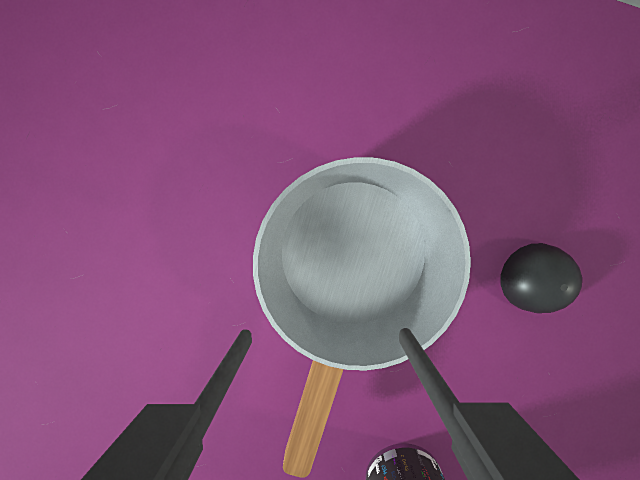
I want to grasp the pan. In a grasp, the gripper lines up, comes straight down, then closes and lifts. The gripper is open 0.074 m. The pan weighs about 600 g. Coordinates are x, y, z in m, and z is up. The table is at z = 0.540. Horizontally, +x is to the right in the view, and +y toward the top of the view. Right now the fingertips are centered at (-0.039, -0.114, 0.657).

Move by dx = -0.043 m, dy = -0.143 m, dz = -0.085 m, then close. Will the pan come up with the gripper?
No.

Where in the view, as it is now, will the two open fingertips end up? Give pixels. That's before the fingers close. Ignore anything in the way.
(230, 450) and (316, 449)

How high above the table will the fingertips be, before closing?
0.032 m
